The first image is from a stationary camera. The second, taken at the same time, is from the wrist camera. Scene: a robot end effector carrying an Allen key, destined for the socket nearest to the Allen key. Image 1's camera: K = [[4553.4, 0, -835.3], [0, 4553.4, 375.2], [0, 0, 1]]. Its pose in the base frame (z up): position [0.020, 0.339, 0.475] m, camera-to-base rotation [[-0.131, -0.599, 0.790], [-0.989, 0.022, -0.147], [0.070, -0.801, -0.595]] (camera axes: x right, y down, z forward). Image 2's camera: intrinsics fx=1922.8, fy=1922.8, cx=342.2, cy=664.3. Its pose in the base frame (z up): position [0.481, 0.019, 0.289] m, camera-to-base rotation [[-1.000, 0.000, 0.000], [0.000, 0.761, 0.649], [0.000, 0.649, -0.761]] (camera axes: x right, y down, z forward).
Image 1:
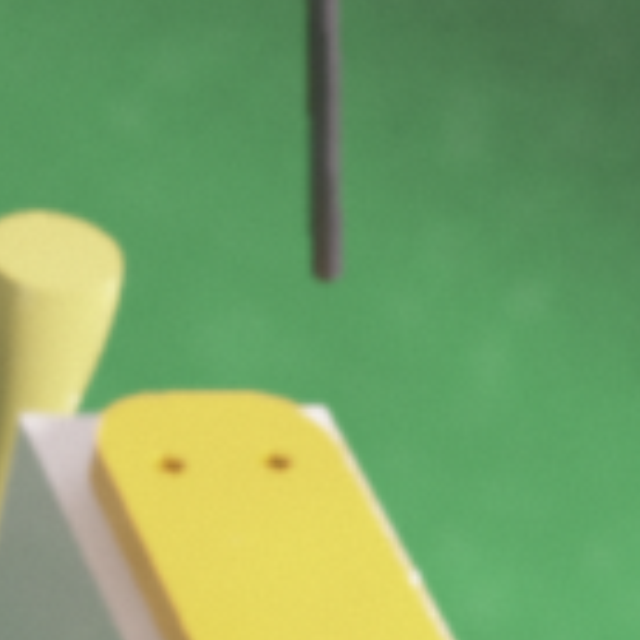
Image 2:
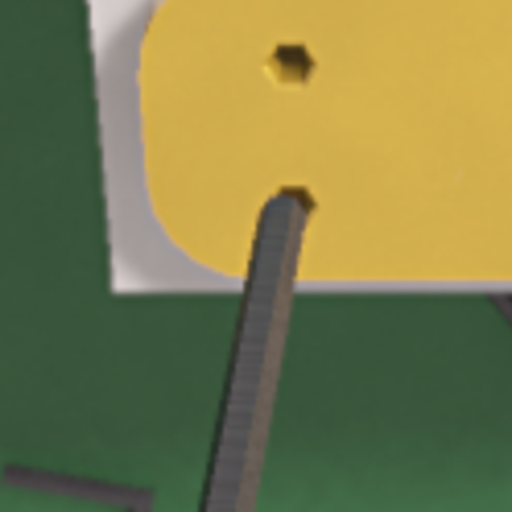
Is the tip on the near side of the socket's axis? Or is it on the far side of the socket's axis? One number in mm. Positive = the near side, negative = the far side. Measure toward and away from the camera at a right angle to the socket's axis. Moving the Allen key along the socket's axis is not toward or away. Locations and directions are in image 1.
0.0
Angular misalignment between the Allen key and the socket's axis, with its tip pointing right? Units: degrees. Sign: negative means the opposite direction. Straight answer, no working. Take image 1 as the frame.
13
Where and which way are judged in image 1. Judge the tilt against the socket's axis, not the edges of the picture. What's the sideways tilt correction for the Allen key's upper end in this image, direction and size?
Right, 13°
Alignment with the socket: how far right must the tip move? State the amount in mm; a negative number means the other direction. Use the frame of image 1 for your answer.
-0.1
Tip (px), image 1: [326, 275]
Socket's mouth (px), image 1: [275, 459]
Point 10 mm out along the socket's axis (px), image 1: [291, 401]
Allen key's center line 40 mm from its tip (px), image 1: [322, 11]
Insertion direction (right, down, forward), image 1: [-0.07, 0.80, 0.60]
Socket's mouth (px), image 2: [289, 66]
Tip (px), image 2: [283, 212]
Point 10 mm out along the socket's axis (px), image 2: [287, 109]
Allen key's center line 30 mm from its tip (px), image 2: [235, 460]
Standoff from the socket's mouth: 31.1 mm
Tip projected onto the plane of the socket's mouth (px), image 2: [290, 65]
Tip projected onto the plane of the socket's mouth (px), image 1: [276, 460]
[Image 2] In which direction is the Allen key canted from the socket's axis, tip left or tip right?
Right
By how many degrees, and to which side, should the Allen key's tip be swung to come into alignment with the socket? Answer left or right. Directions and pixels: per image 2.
5 degrees, left
